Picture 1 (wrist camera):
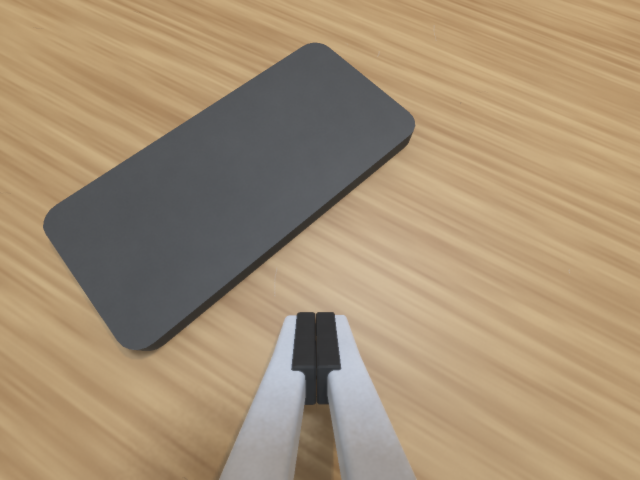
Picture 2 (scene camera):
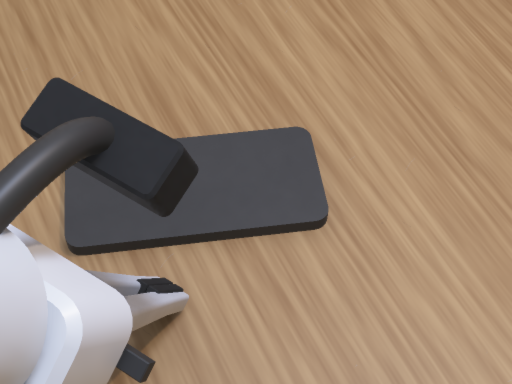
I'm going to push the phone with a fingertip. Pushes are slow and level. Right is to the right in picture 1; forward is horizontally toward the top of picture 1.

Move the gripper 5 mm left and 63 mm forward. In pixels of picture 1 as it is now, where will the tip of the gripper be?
[305, 176]

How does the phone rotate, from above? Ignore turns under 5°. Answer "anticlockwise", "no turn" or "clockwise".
anticlockwise
